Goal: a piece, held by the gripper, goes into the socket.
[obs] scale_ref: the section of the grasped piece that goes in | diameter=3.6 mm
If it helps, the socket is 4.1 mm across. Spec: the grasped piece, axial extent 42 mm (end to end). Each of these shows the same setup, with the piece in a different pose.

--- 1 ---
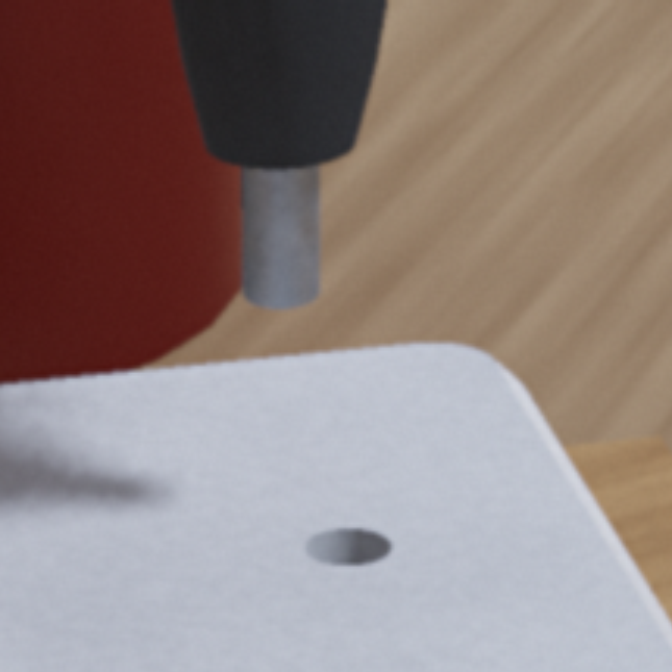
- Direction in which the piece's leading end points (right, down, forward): [0.06, 0.86, 0.51]

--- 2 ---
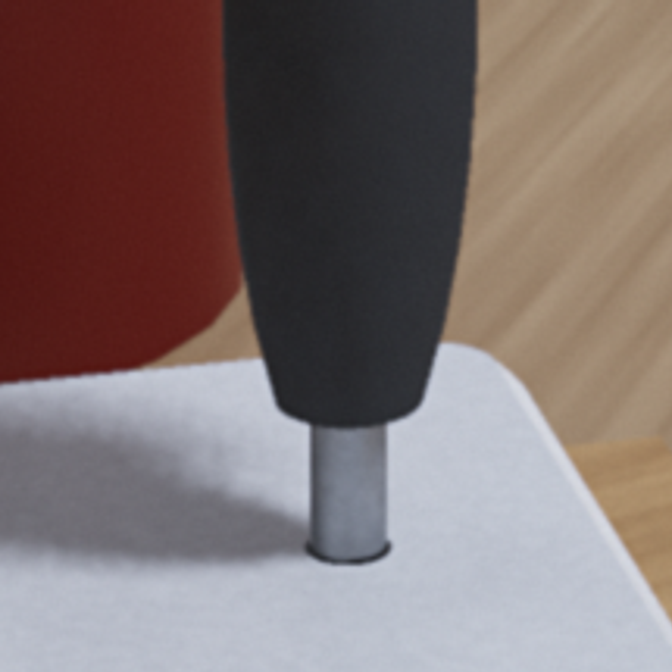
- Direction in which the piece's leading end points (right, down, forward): [0.06, 0.86, 0.51]

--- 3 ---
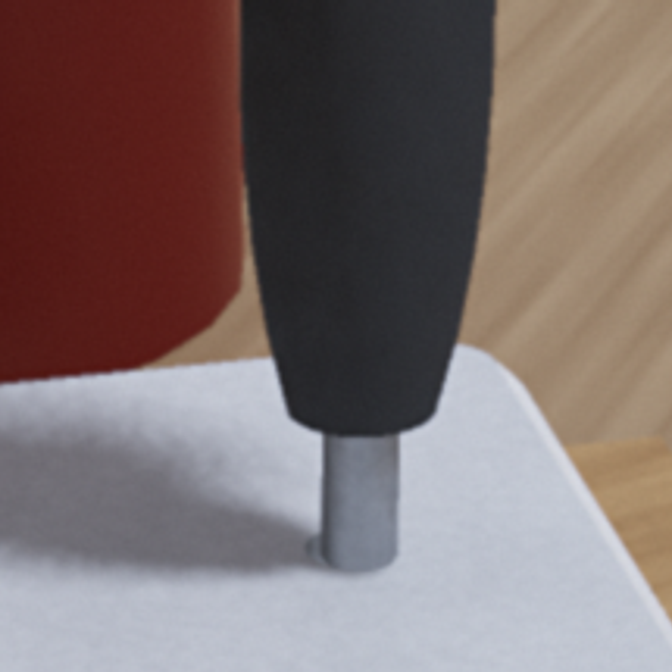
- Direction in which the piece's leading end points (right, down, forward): [0.05, 0.87, 0.50]

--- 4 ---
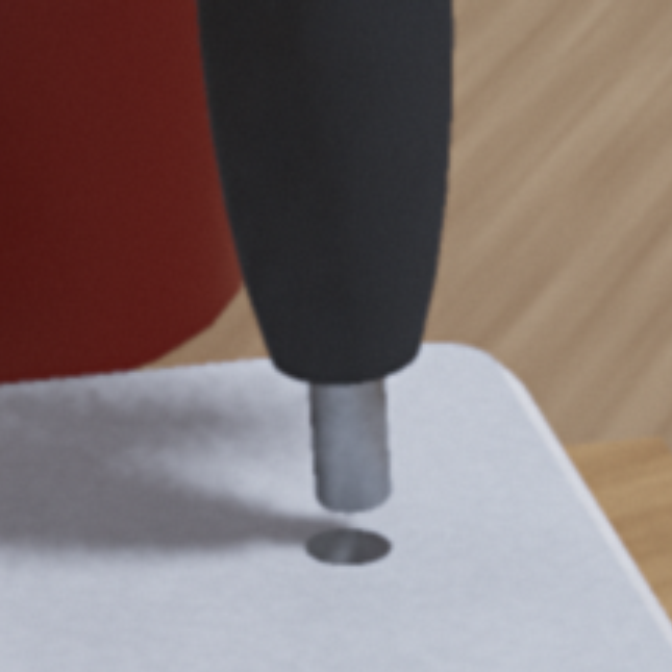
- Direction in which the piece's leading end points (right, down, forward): [0.12, 0.83, 0.54]

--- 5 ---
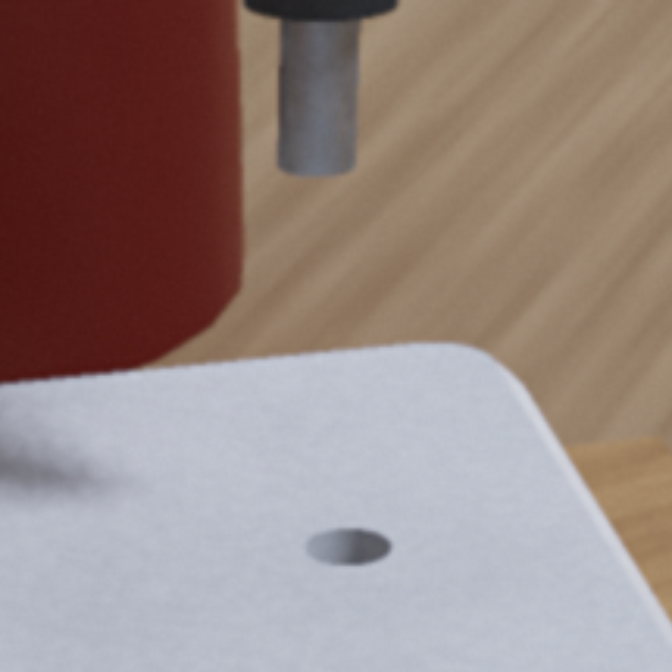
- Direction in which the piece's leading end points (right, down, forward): [0.02, 0.91, 0.42]

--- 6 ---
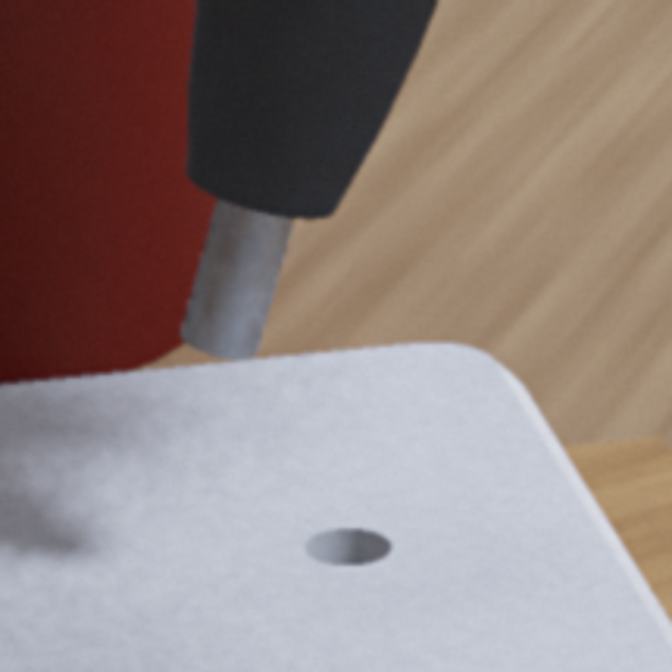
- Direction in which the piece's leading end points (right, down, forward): [-0.22, 0.87, 0.45]

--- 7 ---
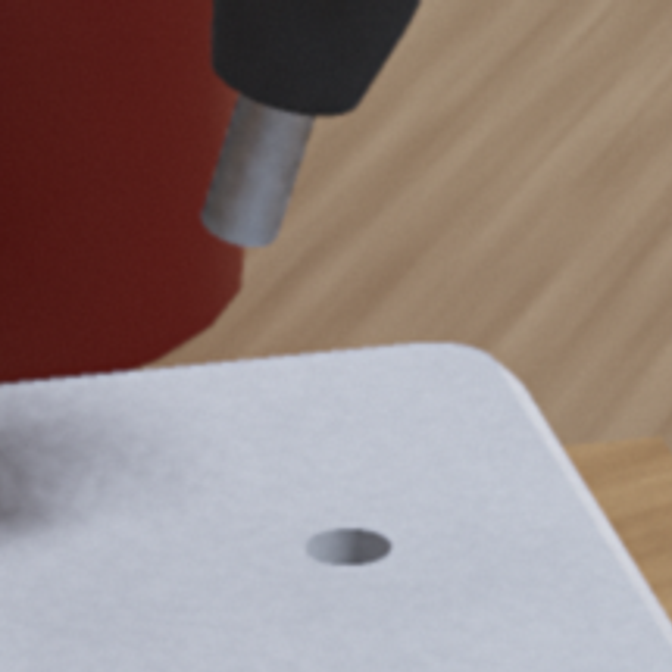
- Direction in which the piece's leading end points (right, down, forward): [-0.22, 0.79, 0.58]

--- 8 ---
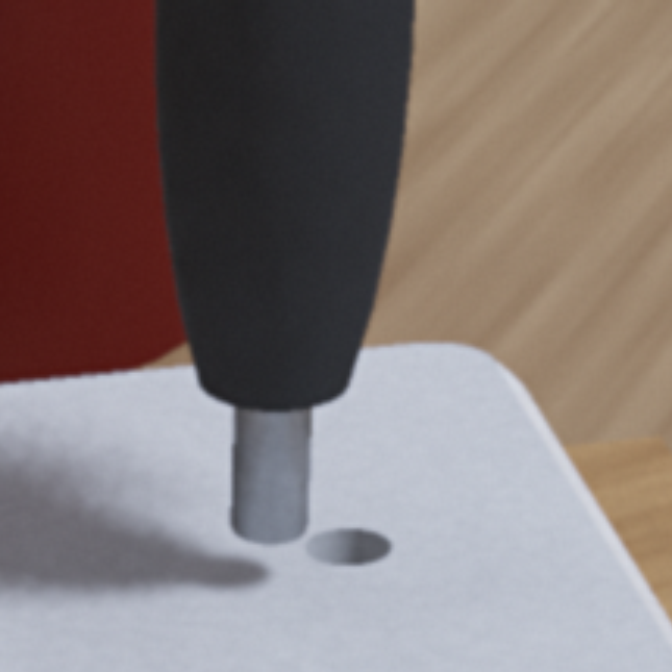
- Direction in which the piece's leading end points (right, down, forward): [0.03, 0.85, 0.53]
